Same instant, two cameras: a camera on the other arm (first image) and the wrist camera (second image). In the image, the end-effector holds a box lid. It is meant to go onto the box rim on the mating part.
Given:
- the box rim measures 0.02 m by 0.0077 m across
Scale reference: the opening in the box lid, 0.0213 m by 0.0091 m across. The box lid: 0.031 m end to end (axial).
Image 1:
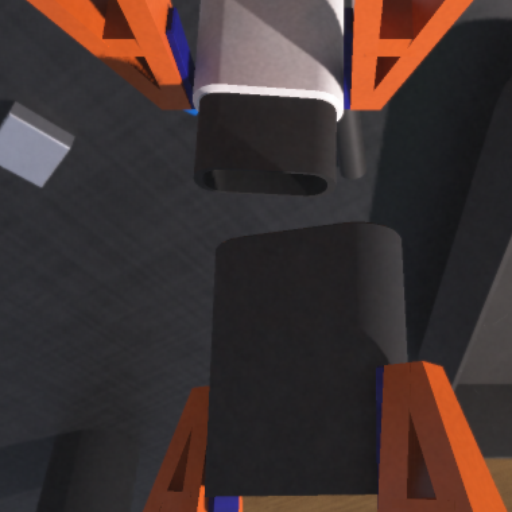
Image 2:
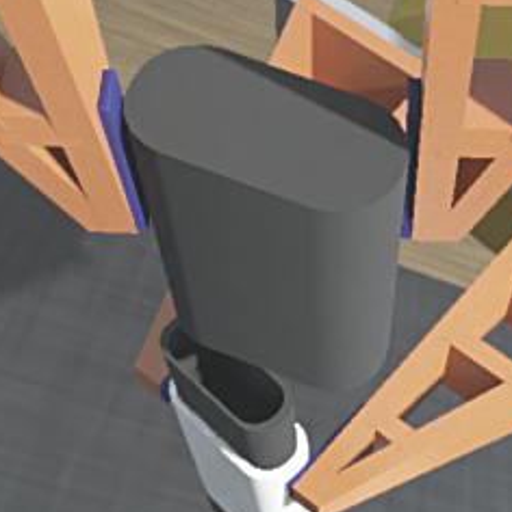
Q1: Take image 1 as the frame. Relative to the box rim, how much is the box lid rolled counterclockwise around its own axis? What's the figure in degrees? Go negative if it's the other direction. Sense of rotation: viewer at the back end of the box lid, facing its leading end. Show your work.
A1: Across its leading end, its midline runs from [221, 257] to [400, 234]
Matched to the box rim, that would run from [211, 244] to [399, 248]
So it's rolled about 23° counterclockwise
So: 23
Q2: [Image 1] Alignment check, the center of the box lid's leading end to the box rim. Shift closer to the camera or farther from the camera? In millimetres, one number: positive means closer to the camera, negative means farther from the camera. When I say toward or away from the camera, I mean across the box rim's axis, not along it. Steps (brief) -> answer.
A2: Image 1: leading end at [307, 246], box rim at [265, 183]
Image 2: leading end at [282, 324], box rim at [225, 370]
Let g be the gap along the axis, d the offset away from image 1's camera, and s the offset to the right in image 1
s ≈ 5.9 mm
In image 1 it looks 7.7 mm out along the axis: 0.9 g + 0.44 d - 0.02 s = 7.7
In image 2 it looks 7.4 mm across the axis (right is positive): -0.86 d + 0.5 s = 7.4
Solving: g = 11.2 mm, d = -5.2 mm
So: -5.2
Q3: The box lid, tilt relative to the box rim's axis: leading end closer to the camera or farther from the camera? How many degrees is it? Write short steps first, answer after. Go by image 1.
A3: If it were straight, the box lid would be seen about 69° from end-on
It's seen about 68° from end-on
Its back end leans 69 - 68 = 1° closer to the camera, so its leading end points farther from the camera
So: 1° farther
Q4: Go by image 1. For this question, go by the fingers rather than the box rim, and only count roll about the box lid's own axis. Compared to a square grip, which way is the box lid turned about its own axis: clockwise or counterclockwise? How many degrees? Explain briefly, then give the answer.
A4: Across its leading end, its midline runs from [221, 257] to [400, 234]
Square in the fingers, that would run from [240, 267] to [386, 221]
So it's rolled about 21° clockwise
So: 21° clockwise
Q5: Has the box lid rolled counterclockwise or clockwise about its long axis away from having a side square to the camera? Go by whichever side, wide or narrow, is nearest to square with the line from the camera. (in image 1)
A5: Counterclockwise
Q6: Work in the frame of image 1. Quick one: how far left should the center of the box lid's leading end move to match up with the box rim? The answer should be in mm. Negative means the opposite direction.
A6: 5.9
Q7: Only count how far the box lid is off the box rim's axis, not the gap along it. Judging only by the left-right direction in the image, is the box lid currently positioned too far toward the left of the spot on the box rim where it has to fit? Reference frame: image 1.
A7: No
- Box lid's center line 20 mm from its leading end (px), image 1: [307, 402]
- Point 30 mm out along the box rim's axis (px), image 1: [256, 396]
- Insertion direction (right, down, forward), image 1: [0.01, -0.96, 0.28]
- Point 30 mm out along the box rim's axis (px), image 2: [184, 212]
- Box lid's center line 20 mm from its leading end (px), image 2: [272, 208]
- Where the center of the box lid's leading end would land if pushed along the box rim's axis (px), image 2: [289, 373]
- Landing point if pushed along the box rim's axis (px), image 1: [308, 168]
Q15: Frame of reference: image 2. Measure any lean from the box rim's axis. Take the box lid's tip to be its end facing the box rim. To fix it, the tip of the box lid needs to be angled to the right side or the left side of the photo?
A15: It needs to be angled to the right side.
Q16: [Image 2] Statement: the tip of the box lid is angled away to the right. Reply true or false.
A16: false
